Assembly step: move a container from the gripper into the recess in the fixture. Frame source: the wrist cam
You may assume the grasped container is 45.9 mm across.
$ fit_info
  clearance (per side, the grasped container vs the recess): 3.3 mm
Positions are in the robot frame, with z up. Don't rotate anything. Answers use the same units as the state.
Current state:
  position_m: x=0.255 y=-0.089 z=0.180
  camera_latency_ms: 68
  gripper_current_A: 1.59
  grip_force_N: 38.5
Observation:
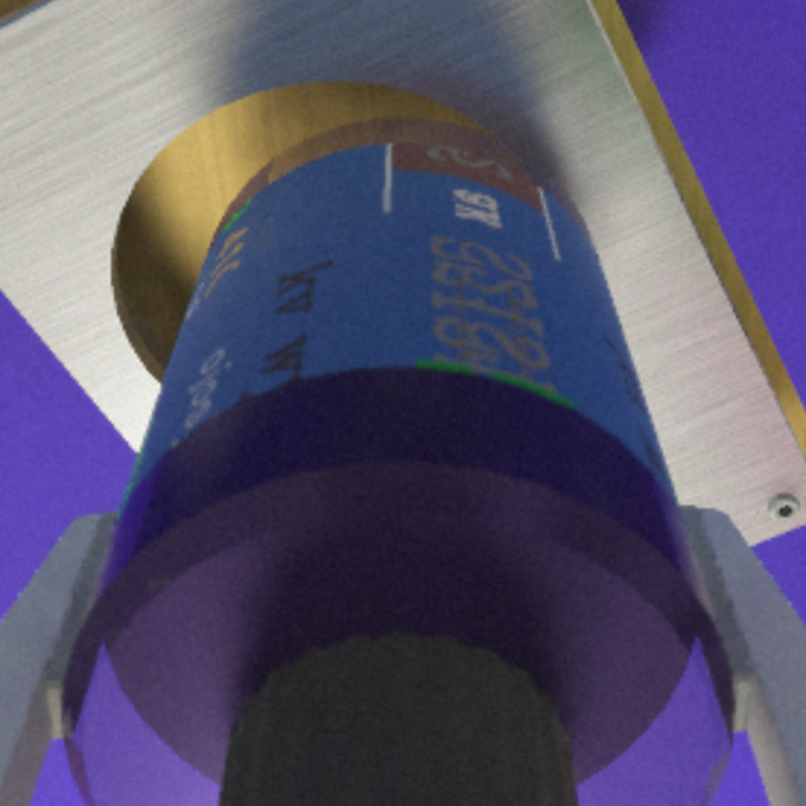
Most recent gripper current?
1.59 A
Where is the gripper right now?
x=0.255 y=-0.089 z=0.180
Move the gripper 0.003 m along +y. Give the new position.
x=0.255 y=-0.086 z=0.180
